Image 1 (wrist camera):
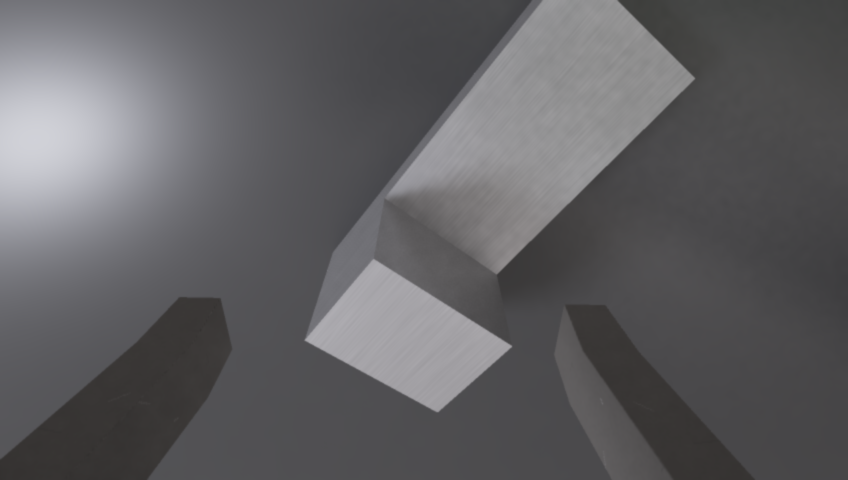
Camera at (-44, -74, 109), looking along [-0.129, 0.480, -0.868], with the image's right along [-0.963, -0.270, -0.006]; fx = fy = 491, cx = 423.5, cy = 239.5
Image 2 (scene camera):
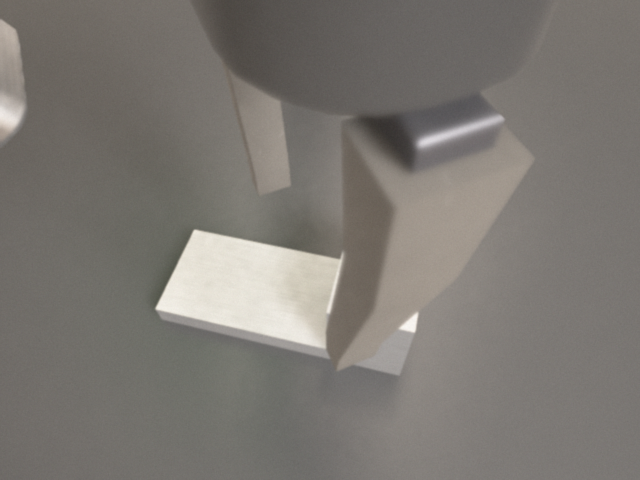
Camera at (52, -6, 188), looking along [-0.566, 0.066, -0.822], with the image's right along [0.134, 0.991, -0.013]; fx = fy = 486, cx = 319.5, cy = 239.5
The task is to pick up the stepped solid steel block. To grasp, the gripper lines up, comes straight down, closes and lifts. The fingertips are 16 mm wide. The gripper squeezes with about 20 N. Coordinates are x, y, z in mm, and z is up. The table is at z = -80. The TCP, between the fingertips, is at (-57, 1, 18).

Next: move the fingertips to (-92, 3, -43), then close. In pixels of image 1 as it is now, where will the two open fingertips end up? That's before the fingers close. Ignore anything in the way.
(387, 239) and (608, 243)

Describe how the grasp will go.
A finger hits the stepped solid steel block on the way in.
